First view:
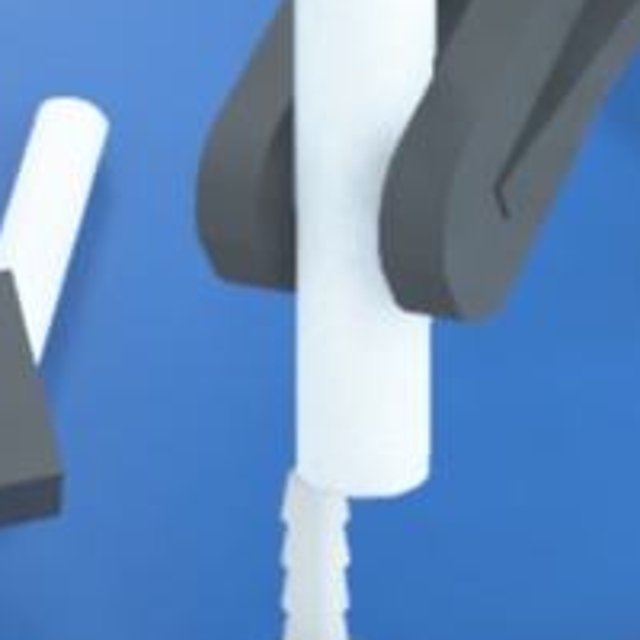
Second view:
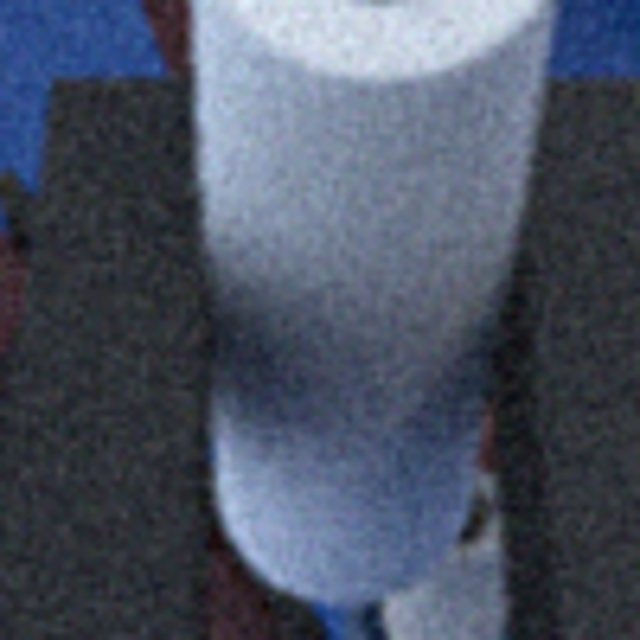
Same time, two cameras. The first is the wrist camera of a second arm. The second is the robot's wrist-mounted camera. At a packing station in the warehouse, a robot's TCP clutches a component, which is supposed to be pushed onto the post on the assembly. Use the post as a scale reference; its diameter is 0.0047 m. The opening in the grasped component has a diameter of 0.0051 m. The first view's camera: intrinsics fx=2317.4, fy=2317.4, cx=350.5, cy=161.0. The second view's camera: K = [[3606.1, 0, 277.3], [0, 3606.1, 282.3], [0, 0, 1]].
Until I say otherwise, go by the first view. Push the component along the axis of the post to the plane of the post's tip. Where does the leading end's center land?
(362,488)
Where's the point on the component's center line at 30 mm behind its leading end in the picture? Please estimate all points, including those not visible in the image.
(364,43)
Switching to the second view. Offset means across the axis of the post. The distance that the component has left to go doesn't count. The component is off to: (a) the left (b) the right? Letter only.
a
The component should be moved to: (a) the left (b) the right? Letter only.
b
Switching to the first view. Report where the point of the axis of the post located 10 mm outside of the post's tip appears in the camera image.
(315,337)
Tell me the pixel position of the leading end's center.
(362,473)
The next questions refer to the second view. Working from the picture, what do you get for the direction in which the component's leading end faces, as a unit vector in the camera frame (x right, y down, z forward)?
[0.00, 0.35, 0.94]
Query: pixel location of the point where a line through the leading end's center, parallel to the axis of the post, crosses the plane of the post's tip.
(344,493)
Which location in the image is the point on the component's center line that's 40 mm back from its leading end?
(373,7)
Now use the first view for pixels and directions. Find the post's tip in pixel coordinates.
(315,474)
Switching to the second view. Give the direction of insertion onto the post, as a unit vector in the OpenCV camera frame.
[0.00, 0.35, 0.94]
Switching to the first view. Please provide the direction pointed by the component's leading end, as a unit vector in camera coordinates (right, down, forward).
[0.00, 0.97, 0.25]
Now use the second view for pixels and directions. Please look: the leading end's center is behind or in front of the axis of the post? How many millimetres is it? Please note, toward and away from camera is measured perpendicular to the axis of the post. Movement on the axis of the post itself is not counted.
Behind, 0.2 mm
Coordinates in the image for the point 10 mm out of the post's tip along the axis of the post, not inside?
(474,425)
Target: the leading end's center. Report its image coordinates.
(345,484)
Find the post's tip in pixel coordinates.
(459,513)
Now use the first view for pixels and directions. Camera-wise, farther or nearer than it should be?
Nearer
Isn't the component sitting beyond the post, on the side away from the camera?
No
